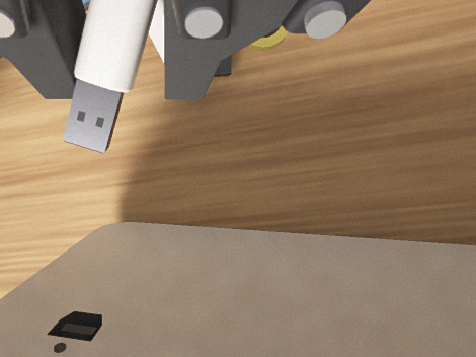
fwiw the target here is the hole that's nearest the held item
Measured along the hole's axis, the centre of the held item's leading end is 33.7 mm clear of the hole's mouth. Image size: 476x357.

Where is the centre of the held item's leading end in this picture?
[88, 143]
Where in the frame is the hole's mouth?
[78, 324]
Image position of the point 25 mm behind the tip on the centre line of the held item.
[122, 11]
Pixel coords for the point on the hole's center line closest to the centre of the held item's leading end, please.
[76, 144]
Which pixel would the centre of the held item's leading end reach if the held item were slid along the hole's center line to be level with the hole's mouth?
[90, 308]
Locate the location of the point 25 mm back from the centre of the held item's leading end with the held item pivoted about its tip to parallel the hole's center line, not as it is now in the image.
[87, 11]
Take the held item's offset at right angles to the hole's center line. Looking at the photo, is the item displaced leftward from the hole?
No
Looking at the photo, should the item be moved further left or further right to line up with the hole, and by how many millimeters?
Further left, 2 mm
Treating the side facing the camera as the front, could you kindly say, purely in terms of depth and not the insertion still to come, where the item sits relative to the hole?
Behind it
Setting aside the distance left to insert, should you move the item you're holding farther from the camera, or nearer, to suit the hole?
Nearer
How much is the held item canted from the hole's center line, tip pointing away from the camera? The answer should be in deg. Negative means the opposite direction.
16
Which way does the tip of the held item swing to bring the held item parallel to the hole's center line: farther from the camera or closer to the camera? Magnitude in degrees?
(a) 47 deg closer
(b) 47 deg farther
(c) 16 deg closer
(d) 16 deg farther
c
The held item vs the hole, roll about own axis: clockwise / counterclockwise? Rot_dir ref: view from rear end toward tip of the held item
counterclockwise
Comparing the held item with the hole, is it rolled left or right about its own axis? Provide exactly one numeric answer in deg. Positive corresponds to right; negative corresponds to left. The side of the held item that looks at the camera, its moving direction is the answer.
12
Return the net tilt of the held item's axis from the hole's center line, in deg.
21 deg
